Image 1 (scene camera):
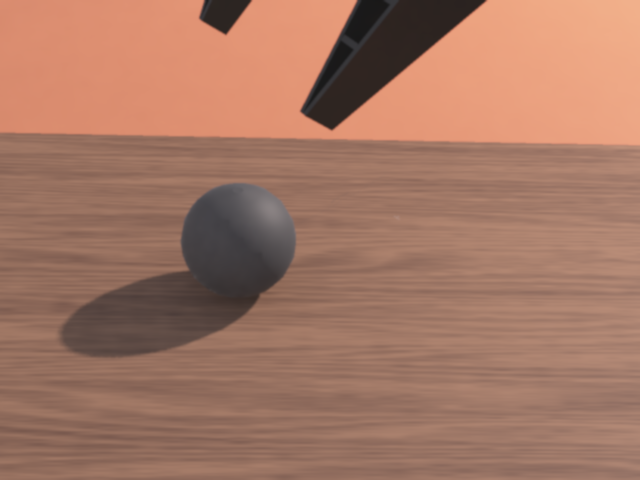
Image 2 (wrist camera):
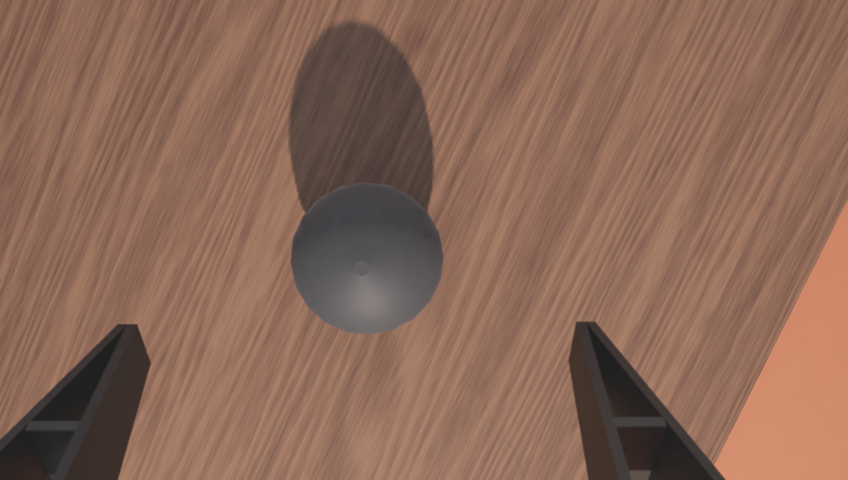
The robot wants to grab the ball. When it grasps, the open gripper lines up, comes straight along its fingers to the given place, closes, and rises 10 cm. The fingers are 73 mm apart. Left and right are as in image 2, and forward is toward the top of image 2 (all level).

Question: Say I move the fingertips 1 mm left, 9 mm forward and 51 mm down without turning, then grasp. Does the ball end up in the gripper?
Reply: Yes.

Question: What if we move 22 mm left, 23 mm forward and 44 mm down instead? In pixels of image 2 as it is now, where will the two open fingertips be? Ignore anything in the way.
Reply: [113, 199] and [438, 197]

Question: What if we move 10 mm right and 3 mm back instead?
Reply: [203, 360] and [630, 358]

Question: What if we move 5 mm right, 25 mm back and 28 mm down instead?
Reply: [220, 429] and [567, 427]

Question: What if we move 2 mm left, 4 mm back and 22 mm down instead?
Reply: [174, 338] and [539, 336]

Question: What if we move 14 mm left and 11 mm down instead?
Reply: [88, 330] and [483, 328]
